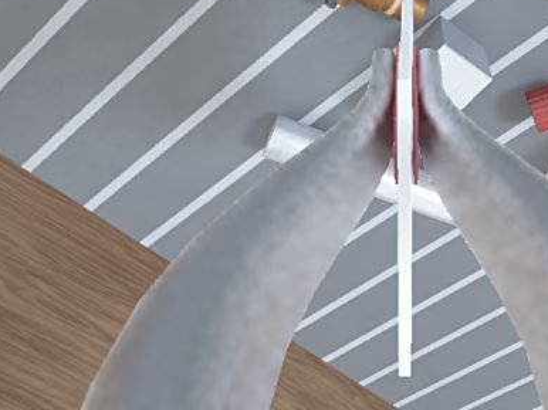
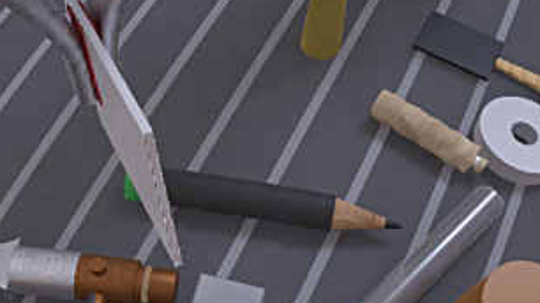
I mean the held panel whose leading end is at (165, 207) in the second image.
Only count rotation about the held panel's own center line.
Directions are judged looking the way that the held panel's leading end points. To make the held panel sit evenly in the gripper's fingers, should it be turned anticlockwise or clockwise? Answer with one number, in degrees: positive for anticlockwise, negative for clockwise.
0.8
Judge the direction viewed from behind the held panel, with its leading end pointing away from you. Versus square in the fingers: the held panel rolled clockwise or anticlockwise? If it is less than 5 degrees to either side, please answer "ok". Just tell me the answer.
ok
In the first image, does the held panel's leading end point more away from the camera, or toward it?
away
